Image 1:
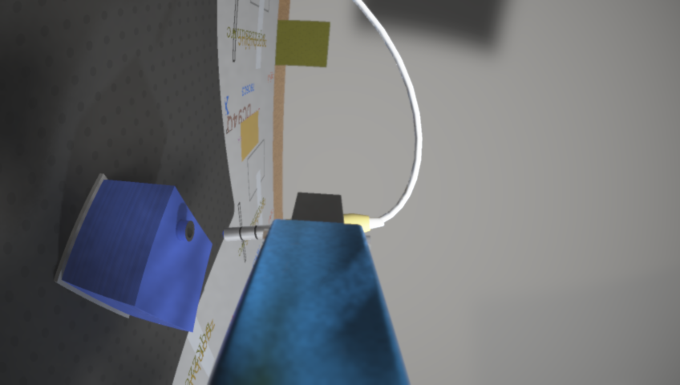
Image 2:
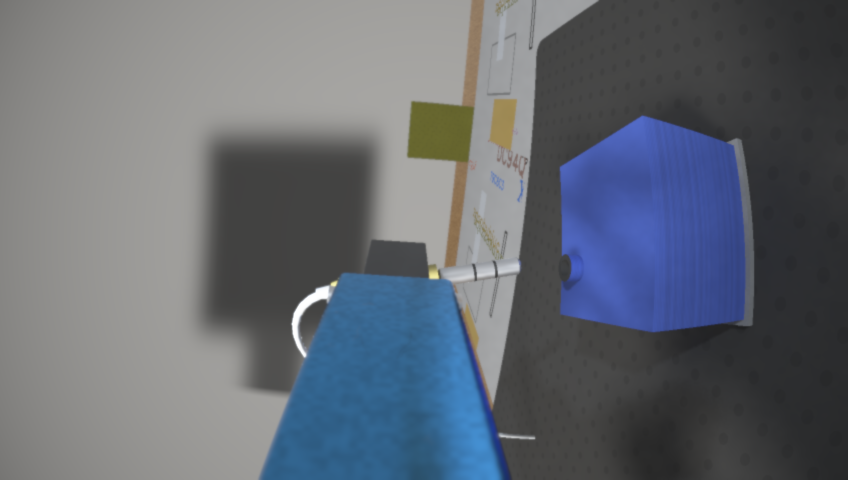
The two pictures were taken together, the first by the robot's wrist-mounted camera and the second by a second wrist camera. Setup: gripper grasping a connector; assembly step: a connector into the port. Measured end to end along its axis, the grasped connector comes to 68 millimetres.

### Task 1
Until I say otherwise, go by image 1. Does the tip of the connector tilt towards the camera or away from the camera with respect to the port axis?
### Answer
away

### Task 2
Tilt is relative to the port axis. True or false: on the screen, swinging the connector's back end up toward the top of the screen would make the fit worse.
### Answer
True

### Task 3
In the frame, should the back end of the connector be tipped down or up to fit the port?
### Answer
down

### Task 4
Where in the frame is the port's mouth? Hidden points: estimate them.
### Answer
(190, 231)

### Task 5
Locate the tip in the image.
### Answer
(224, 234)

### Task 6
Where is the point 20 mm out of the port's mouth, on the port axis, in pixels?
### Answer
(226, 235)

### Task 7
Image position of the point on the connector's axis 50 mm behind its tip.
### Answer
(328, 226)

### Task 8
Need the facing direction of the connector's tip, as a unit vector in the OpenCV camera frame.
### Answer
[-0.99, 0.10, 0.06]

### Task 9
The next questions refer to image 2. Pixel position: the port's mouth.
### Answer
(564, 267)

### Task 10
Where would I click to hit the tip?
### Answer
(519, 265)

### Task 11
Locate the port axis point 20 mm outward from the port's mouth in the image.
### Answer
(516, 266)

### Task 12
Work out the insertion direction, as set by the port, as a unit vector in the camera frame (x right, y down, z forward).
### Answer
[0.99, 0.05, 0.10]

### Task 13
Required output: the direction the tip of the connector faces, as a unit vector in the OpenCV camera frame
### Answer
[0.99, -0.14, 0.03]

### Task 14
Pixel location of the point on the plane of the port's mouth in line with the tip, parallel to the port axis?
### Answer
(563, 266)

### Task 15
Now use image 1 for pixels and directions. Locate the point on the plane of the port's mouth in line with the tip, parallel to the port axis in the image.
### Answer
(190, 230)

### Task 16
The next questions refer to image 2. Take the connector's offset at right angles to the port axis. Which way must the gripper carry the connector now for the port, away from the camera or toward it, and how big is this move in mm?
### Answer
Toward the camera, 1 mm.
